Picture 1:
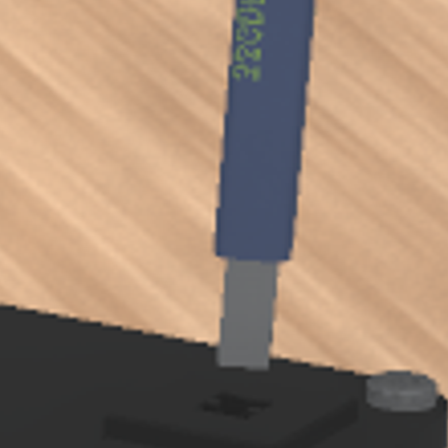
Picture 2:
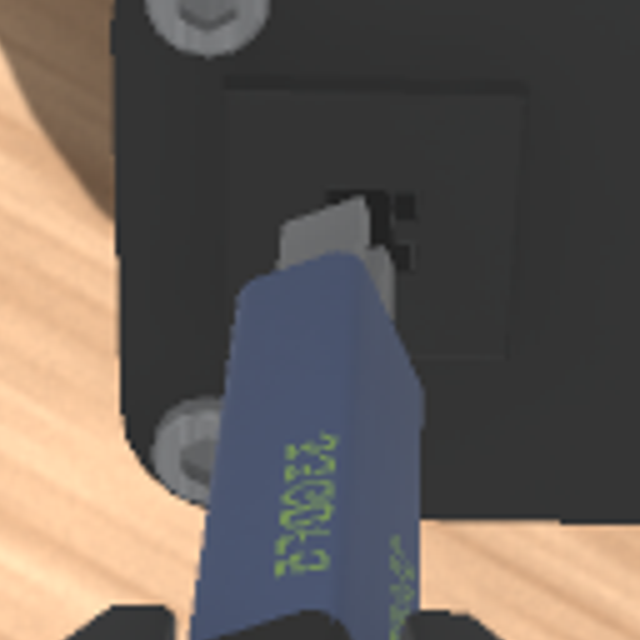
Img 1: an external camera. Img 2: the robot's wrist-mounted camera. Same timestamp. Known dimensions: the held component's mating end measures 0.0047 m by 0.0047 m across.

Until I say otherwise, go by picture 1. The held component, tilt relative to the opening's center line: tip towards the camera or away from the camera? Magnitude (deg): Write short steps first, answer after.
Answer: If it were straight, the held component would be seen about 72° from end-on
It's seen about 70° from end-on
Its rear end leans 72 - 70 = 2° towards the camera, so its tip points away from the camera
So: Away, 2°
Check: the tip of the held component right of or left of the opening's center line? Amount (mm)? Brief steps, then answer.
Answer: Tip at [244, 359], opening at [233, 405]
Gap along the axis ≈ 5.6 mm
Pushed straight in, it lands at [240, 415]
Its miss has a component of 7.8 px right
Scale that way ≈ 10.94 px/mm
Offset = 7.8 / 10.94 = 0.7 mm
So: Right, 0.7 mm
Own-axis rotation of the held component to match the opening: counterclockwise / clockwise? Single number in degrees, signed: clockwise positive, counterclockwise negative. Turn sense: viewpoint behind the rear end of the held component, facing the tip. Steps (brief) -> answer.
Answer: Across its tip, its midline runs from [218, 357] to [269, 361]
Matched to the opening, that would run from [221, 353] to [266, 364]
So it's rolled about 24° counterclockwise
So: 24
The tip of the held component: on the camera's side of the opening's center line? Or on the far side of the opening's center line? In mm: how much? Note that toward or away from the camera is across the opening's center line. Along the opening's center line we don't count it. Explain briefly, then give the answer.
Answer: Picture 1: tip at [244, 359], opening at [233, 405]
Picture 2: tip at [338, 243], opening at [370, 233]
Let g be the gap along the axis, d the offset away from picture 1's camera, and s the offset to the right in picture 1
s ≈ 0.7 mm
In picture 1 it looks 4.4 mm out along the axis: 0.95 g + 0.32 d = 4.4
In picture 2 it looks 0.5 mm out along the axis: 0.47 g + 0.81 d + 0.34 s = 0.5
Solving: g = 5.6 mm, d = -2.9 mm
So: Camera's side, 2.9 mm
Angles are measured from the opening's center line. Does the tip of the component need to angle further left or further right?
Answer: Further right
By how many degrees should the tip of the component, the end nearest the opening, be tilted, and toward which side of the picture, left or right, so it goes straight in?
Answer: 2° to the right
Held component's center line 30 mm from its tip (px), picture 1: [270, 57]
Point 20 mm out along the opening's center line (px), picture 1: [244, 205]
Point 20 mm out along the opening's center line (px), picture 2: [376, 417]
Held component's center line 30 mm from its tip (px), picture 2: [314, 550]
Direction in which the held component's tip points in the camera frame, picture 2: [0.04, -0.53, 0.85]
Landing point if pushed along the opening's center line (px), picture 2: [338, 196]
